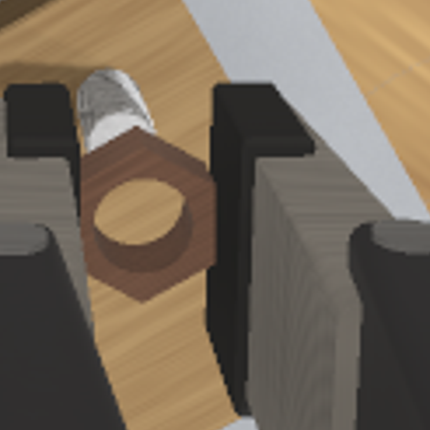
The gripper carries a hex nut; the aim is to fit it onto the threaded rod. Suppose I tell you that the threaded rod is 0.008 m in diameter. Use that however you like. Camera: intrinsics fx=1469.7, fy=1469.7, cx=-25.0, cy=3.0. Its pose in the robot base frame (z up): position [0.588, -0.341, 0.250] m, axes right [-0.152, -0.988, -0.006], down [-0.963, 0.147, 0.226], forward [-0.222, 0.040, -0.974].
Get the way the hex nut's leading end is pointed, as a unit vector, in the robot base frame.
[0.00, 0.00, -1.00]
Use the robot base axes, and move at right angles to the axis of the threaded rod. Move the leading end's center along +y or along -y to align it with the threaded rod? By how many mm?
0 mm
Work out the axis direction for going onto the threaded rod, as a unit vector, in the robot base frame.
[0.00, 0.00, -1.00]
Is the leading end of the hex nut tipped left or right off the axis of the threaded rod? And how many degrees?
0.1° left
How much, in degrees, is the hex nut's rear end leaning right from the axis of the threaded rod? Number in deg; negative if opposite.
0.1
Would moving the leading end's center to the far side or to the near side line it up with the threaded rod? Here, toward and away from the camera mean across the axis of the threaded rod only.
Far side
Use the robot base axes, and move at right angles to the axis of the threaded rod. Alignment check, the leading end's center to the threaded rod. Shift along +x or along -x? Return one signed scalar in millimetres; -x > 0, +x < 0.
2
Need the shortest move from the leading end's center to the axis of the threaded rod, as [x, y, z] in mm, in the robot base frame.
[-2.2, -0.5, 0.0]
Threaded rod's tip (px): [121, 145]
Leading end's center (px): [135, 199]
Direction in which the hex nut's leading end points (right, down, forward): [0.00, -0.22, 0.97]
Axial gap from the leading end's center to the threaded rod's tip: 22 mm
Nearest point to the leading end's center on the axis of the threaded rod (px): [143, 221]
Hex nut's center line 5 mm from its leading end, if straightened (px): [141, 219]
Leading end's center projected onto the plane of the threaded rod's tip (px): [114, 126]
